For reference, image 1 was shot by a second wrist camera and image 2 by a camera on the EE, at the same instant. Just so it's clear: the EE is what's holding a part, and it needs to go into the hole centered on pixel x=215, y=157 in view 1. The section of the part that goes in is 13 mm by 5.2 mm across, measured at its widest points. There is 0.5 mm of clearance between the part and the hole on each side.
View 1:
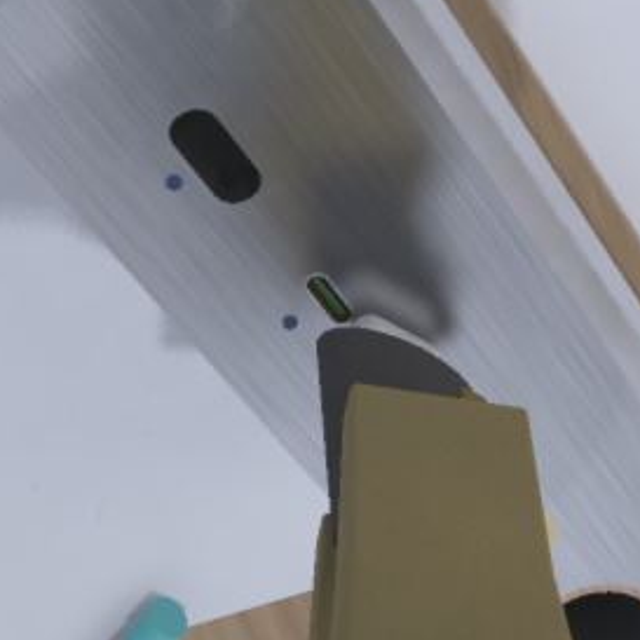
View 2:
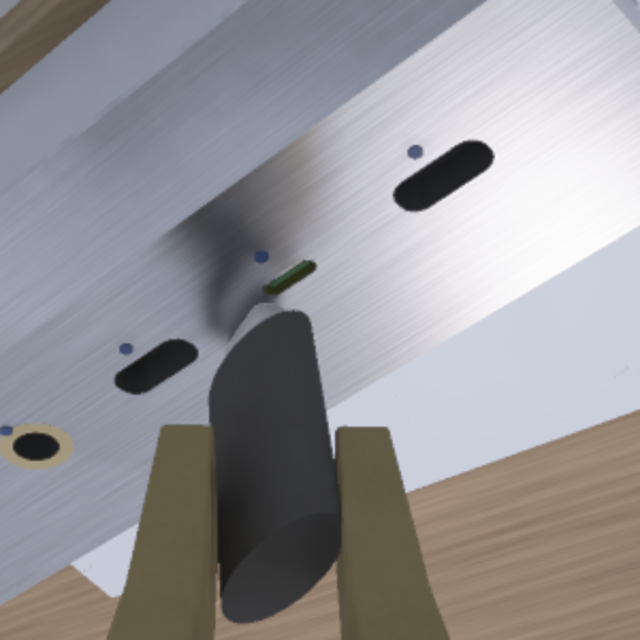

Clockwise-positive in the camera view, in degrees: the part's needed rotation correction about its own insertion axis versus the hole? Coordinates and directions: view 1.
23°

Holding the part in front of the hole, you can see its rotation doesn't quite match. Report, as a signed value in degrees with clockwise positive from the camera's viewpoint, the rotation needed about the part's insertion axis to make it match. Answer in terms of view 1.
+23 degrees

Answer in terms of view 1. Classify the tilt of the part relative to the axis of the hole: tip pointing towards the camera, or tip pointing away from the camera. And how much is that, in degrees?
0 deg

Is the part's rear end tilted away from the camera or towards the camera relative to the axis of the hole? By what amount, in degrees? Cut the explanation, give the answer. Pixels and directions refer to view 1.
0 deg

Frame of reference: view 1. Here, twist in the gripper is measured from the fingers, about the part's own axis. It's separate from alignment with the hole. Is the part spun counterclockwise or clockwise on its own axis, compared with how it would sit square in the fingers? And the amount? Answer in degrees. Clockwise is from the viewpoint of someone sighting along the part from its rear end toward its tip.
27 deg clockwise

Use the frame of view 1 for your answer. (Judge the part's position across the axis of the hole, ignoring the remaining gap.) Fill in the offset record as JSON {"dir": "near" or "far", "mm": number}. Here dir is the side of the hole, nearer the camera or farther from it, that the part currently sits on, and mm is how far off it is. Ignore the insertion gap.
{"dir": "far", "mm": 29}

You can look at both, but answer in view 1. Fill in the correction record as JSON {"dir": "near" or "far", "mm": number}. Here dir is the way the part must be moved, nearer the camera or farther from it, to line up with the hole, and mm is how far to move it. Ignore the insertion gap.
{"dir": "near", "mm": 29}

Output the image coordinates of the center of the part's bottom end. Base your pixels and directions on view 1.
x=392, y=343

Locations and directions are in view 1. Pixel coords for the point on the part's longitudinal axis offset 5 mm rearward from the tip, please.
x=397, y=371

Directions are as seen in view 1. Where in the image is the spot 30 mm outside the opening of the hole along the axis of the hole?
x=209, y=326

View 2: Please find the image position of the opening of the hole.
x=443, y=176

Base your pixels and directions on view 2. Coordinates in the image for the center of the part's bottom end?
x=255, y=332

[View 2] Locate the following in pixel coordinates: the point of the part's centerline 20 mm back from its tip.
x=269, y=461

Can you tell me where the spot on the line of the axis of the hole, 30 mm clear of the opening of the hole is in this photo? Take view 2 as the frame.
x=511, y=371

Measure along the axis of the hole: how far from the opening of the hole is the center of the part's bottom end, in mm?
1 mm

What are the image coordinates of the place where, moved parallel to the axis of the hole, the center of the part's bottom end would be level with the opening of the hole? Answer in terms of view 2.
x=254, y=324

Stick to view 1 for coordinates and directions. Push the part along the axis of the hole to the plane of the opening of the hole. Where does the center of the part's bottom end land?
x=391, y=336

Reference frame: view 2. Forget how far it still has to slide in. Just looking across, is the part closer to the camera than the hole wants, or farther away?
farther away

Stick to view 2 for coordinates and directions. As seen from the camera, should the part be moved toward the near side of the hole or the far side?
near
